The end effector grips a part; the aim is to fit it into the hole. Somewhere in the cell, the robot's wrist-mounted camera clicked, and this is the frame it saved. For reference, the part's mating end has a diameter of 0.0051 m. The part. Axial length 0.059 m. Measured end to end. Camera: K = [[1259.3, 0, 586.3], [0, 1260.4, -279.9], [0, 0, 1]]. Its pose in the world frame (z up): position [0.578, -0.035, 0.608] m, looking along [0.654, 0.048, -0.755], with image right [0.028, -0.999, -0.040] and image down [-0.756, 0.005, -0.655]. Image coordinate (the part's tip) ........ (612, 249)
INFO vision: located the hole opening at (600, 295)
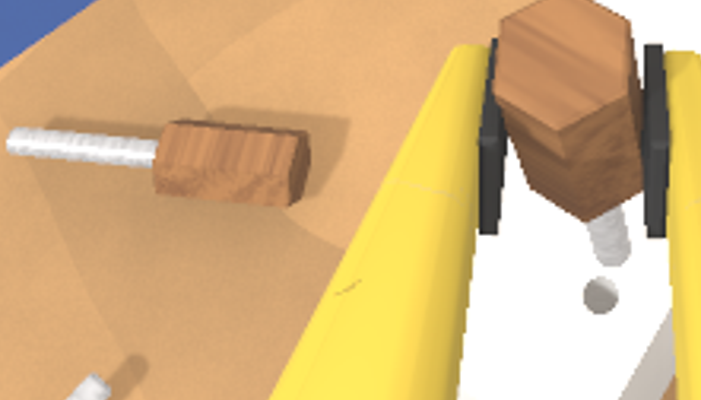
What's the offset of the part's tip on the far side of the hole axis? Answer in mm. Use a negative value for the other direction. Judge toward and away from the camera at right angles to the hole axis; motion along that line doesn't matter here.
-2
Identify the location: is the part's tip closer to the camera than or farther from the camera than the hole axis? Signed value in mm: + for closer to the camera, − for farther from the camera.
2
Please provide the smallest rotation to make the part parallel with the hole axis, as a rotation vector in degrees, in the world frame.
[3, 1, 0]
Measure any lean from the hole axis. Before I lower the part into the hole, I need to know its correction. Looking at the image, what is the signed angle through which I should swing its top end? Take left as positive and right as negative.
-4°
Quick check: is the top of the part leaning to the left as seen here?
Yes.
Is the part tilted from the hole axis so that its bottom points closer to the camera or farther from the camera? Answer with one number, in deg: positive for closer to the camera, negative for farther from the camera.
0
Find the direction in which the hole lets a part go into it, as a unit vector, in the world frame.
[0.00, 0.00, -1.00]
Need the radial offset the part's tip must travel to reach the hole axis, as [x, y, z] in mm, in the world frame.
[1.8, 2.5, 0.0]
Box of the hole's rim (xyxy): [582, 276, 618, 315]
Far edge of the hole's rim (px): (599, 276)
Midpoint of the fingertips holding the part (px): (576, 84)
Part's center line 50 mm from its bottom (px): (572, 92)
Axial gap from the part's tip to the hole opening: 26 mm
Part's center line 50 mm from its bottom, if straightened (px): (601, 85)
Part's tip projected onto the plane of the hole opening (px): (617, 308)
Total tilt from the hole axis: 4°
